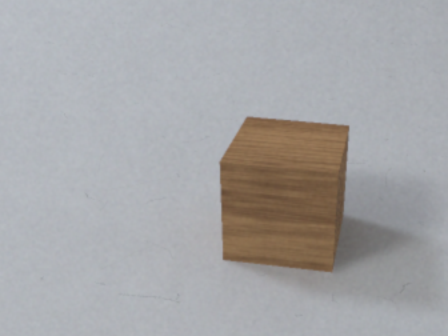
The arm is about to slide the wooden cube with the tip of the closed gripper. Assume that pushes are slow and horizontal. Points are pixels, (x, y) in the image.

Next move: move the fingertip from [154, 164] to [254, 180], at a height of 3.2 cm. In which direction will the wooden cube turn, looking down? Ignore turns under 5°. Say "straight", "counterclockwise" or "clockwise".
straight

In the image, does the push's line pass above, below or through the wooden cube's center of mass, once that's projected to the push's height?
Through it

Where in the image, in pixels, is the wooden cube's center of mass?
[287, 191]
